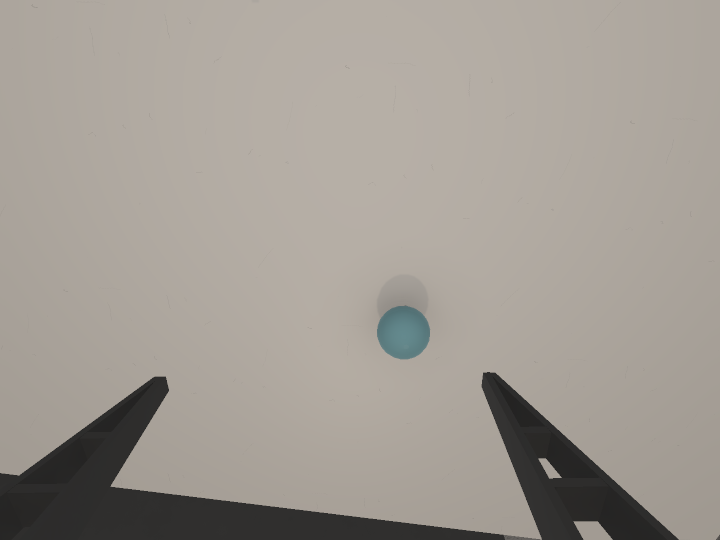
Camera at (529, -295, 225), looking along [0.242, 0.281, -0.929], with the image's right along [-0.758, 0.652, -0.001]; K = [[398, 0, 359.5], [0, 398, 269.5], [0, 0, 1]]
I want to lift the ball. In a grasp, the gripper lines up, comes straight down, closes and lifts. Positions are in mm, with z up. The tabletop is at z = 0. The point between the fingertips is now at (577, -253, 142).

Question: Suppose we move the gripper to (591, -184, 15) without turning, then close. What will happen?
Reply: It's held firmly, and lifts cleanly.

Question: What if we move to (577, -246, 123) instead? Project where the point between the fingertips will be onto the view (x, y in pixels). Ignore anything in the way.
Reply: (345, 354)

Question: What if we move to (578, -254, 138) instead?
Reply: (321, 373)

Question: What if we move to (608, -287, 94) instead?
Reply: (210, 283)
